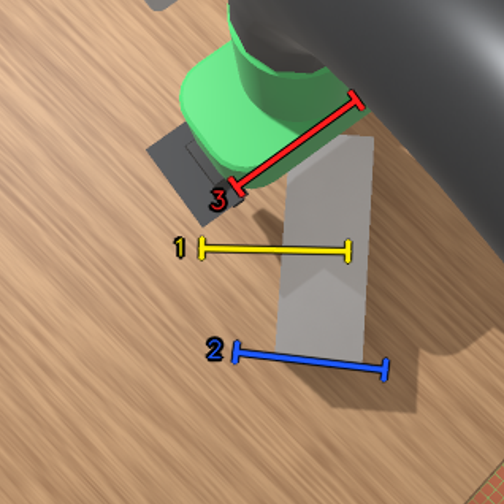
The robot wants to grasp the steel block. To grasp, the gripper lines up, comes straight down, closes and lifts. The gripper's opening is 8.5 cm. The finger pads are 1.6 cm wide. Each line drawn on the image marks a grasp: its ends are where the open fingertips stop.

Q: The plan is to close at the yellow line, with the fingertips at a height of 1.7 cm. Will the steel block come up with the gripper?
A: No.
